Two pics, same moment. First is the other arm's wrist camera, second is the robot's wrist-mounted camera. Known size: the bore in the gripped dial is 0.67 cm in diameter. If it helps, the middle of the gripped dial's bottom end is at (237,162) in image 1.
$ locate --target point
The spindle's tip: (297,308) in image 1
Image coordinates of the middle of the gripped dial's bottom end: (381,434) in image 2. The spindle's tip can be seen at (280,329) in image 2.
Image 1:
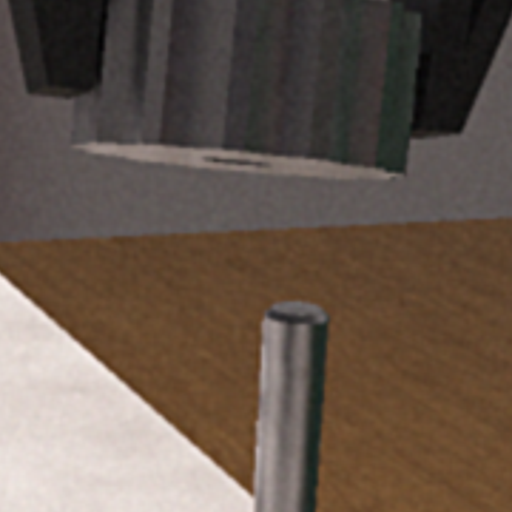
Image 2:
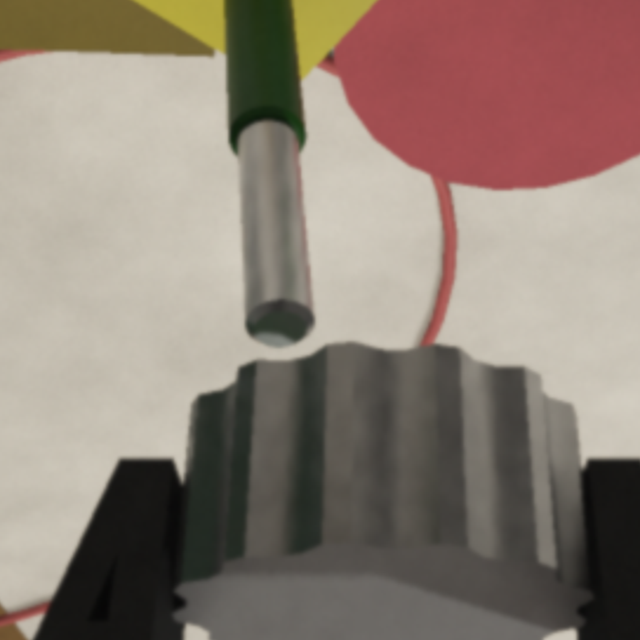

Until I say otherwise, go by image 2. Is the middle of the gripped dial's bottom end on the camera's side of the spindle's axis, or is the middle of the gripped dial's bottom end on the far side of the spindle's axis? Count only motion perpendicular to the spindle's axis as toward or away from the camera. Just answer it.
Camera's side
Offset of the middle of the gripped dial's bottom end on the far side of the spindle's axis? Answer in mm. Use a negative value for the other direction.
-2.9
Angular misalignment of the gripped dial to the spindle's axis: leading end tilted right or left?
Right
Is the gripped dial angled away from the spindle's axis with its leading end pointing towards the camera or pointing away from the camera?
Towards
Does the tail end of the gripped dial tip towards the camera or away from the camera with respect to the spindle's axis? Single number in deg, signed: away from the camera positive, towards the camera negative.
12.7
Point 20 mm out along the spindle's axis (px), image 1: (309,104)
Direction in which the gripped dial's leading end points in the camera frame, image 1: [-0.09, 0.99, 0.09]
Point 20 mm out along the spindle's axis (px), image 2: (293,515)
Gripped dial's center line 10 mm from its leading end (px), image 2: (381,554)
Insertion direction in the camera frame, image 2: [-0.11, -0.71, 0.70]
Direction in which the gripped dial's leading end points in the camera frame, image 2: [0.00, -0.85, 0.52]
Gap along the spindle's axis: 15.1 mm
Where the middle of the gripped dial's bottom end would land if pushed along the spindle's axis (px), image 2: (363,299)
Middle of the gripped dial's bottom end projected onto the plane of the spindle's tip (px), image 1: (229,318)
